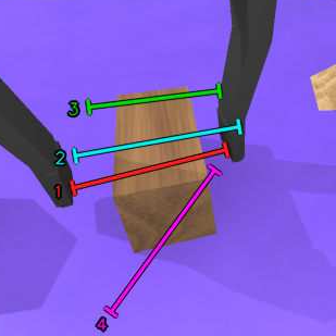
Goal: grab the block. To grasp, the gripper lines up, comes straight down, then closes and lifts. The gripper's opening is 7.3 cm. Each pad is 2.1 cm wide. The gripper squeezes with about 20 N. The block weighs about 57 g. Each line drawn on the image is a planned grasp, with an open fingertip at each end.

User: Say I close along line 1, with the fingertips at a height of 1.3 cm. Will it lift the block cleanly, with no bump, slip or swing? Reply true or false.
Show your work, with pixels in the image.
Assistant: Open fingertips: (73, 188) and (226, 149)
Way in: clear.
The fingers overlap it by 2.2 cm from their tips.
Width at the pads: 3.6 cm
Once gripped, the pads press on it head-on.
Weight: about 57 g
Center of mass: (163, 160), 0.2 cm horizontally from the middle of where it's gripped
The pads can hold that.
Answer: true
